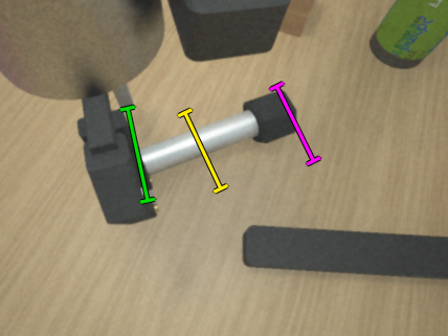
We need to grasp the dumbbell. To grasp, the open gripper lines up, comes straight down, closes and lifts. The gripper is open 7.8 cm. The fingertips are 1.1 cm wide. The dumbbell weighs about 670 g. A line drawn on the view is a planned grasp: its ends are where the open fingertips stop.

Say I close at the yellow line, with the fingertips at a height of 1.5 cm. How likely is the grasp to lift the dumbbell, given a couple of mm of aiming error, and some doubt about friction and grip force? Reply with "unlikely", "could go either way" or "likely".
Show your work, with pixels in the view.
Open fingertips: (185, 112) and (220, 188)
Way in: clear.
The fingers overlap it by 1.6 cm from their tips.
Width at the pads: 2.3 cm
Once gripped, the pads press on it head-on.
Weight: about 670 g
Center of mass: (199, 142), 0.1 cm horizontally from the middle of where it's gripped
The pads can hold that.
Answer: likely
